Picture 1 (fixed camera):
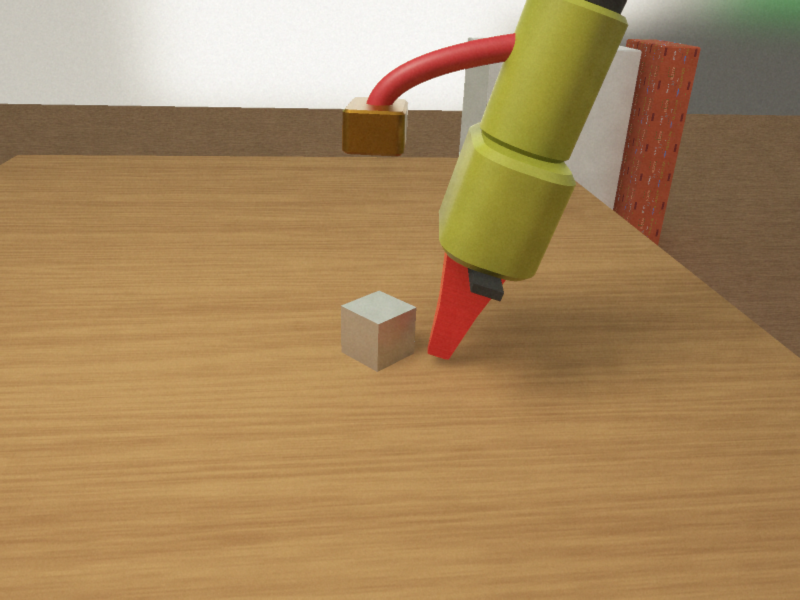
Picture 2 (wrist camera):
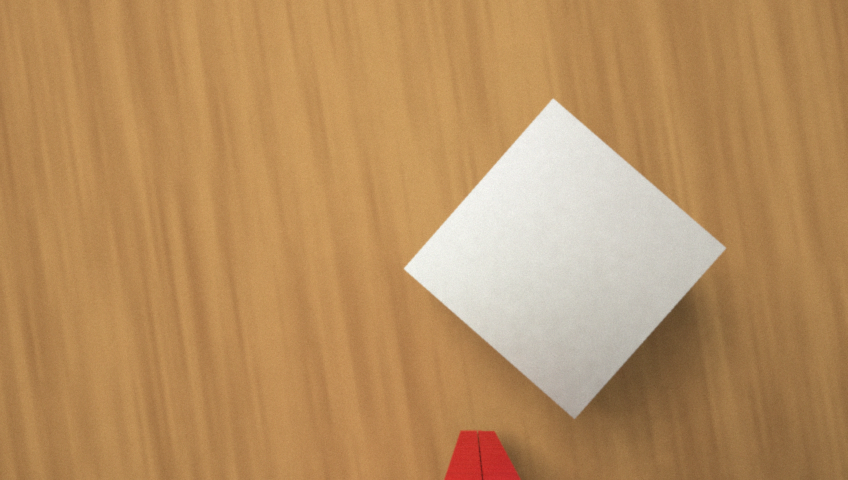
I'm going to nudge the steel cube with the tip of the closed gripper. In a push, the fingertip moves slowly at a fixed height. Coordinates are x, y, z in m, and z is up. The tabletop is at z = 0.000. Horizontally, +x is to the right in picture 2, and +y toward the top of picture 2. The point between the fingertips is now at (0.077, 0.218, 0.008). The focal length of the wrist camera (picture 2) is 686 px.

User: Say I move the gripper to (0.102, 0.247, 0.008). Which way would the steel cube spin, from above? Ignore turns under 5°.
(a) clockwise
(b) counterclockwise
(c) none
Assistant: b
